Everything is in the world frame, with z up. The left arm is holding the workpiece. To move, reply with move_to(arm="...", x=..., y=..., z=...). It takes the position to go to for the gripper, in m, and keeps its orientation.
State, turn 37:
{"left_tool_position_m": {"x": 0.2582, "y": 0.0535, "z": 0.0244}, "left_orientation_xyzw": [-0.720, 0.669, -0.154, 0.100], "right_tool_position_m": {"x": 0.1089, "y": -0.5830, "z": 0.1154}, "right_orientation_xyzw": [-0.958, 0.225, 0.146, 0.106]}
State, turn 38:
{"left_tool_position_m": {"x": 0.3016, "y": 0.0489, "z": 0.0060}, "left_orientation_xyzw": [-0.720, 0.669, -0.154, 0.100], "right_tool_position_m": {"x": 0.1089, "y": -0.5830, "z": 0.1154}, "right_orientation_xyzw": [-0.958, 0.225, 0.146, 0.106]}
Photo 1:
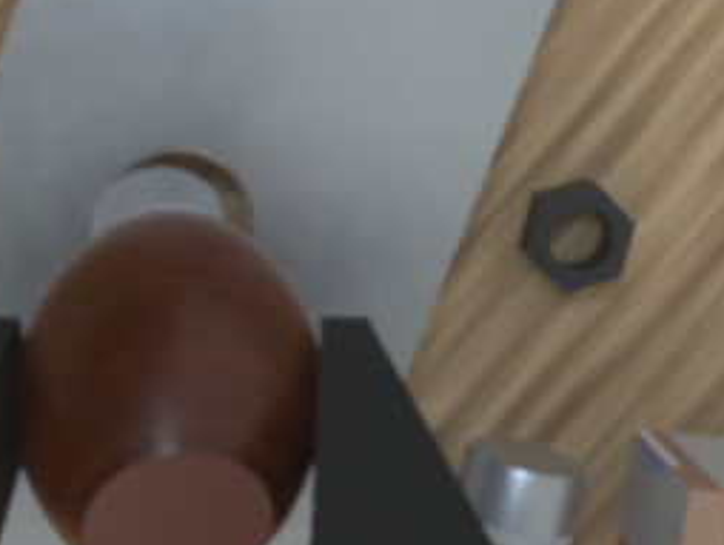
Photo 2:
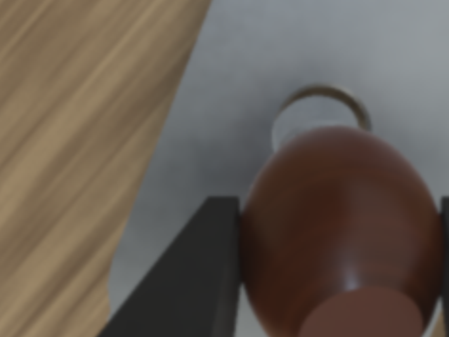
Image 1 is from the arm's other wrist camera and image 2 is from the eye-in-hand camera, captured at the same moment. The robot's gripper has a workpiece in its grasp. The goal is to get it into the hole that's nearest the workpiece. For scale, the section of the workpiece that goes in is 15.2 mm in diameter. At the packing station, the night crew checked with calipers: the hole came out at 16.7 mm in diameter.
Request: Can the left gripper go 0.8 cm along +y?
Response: move_to(arm="left", x=0.3016, y=0.0569, z=0.0060)
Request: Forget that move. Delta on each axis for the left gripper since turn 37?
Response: {"x": 0.0434, "y": -0.0046, "z": -0.0184}
